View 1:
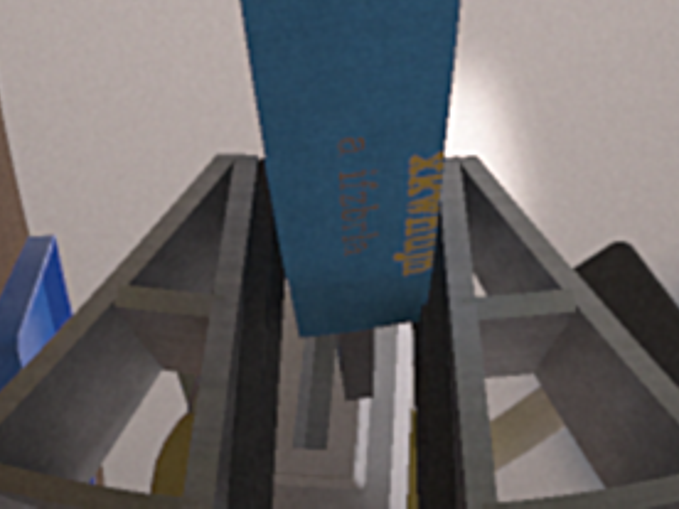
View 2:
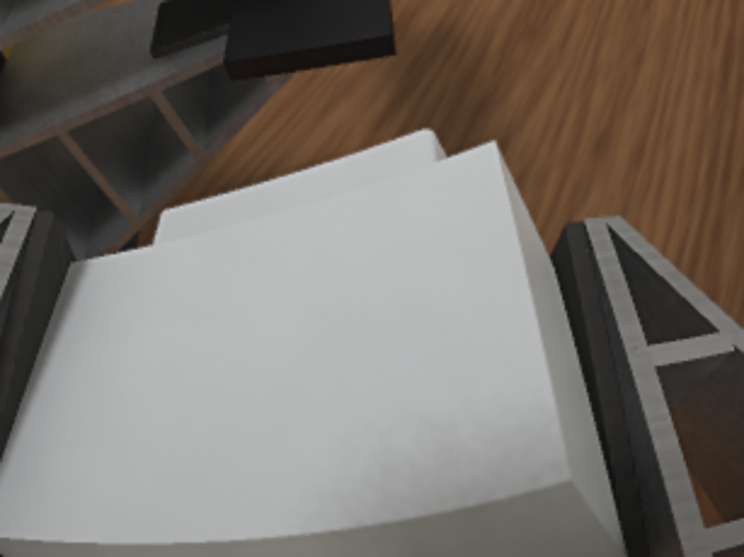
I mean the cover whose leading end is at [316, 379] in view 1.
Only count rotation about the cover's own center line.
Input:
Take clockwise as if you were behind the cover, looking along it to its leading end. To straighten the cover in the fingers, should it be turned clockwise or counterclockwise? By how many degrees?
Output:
26° clockwise
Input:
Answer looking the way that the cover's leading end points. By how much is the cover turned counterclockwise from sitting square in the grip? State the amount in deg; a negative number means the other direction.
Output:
26
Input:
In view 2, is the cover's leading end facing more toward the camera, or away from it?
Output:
away
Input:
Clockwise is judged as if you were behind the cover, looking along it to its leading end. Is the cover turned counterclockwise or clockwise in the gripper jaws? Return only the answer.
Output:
counterclockwise
